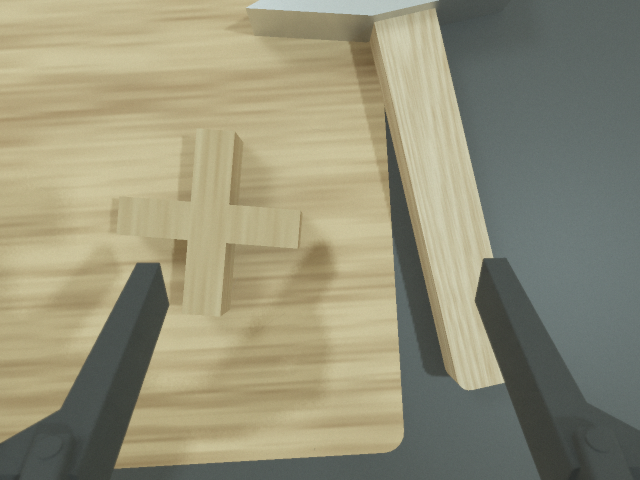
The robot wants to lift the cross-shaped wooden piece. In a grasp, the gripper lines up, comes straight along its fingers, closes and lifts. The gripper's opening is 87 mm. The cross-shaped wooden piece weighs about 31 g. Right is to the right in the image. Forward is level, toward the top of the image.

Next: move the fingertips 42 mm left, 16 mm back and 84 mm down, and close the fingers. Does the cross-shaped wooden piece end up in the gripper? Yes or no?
Yes
